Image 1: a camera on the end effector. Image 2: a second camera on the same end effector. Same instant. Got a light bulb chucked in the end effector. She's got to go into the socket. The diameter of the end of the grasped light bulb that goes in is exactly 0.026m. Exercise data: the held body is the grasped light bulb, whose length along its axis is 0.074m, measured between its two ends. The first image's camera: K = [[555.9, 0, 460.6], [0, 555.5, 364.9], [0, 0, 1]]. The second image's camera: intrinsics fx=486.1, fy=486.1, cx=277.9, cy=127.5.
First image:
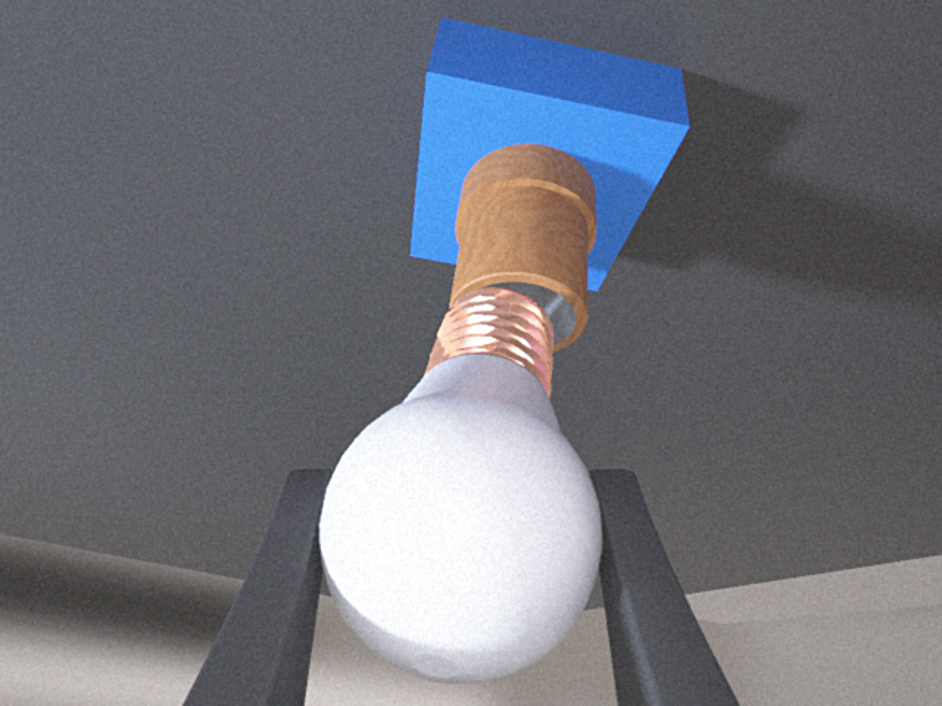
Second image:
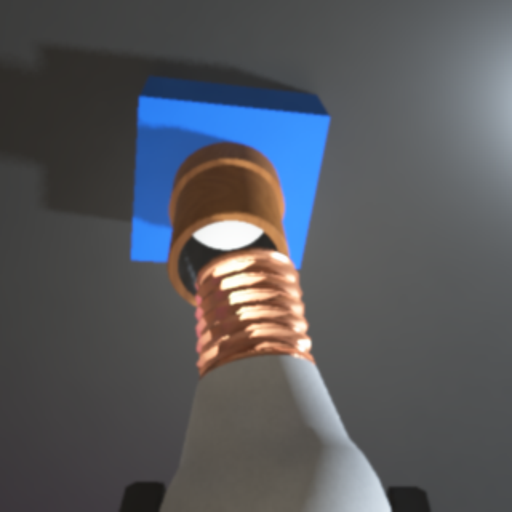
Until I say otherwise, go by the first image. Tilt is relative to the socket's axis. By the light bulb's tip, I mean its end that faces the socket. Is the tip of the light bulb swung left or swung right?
It's swung right.
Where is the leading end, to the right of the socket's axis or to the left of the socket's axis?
left
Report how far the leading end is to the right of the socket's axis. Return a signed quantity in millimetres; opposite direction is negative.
-4.3
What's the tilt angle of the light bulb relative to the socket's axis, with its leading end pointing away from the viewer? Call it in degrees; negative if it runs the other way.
20
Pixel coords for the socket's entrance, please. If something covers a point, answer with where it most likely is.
(517, 319)
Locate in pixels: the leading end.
(497, 333)
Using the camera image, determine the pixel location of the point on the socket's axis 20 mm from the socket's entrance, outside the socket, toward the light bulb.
(510, 394)
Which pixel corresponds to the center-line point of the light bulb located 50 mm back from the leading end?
(464, 509)
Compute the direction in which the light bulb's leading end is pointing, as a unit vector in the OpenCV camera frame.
[0.15, -0.60, 0.78]
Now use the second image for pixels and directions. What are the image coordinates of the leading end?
(246, 274)
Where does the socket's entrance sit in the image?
(229, 265)
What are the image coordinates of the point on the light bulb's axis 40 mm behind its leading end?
(265, 457)
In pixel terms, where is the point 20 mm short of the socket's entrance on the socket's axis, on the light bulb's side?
(231, 321)
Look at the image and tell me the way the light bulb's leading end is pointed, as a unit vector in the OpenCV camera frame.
[-0.14, -0.67, 0.73]
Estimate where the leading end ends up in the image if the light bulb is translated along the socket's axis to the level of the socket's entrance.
(245, 263)
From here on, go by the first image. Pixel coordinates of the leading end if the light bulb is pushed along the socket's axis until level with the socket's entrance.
(498, 318)
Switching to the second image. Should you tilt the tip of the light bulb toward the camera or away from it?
away
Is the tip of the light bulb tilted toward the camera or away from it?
toward
